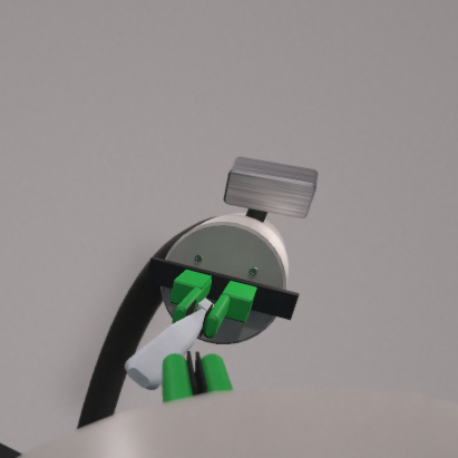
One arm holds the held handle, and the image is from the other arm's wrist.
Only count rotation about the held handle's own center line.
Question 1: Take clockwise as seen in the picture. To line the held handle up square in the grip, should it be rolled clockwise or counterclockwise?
Counterclockwise
